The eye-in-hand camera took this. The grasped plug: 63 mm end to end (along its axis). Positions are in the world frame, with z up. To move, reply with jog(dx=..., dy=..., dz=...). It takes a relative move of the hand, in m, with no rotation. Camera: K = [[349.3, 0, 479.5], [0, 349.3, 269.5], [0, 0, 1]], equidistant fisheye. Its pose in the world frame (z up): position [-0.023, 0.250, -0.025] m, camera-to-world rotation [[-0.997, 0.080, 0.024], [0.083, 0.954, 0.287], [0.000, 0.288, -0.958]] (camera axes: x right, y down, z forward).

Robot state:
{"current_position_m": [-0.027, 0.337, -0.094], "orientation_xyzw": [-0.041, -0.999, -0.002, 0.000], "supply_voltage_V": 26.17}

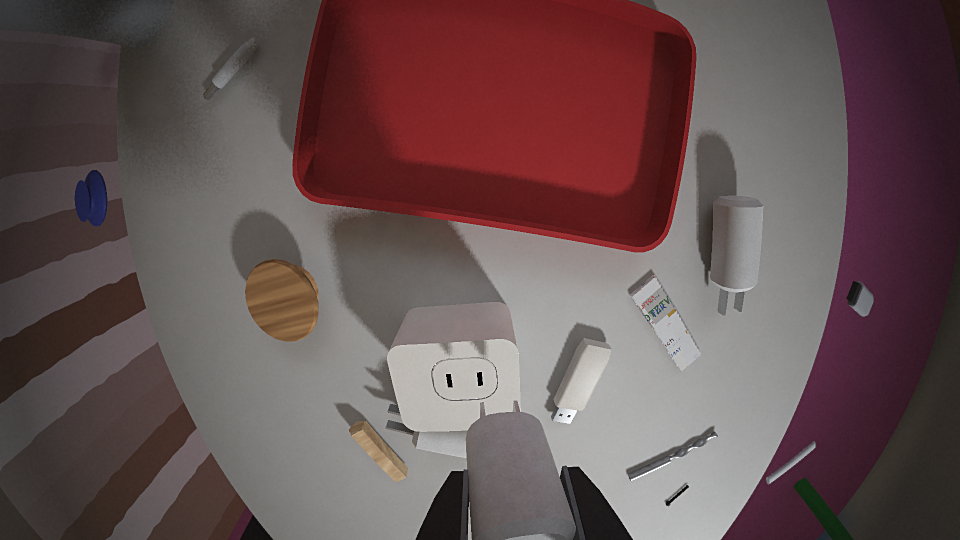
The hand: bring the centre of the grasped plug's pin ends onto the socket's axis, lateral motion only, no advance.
jog(dx=0.013, dy=-0.004, dz=0.000)
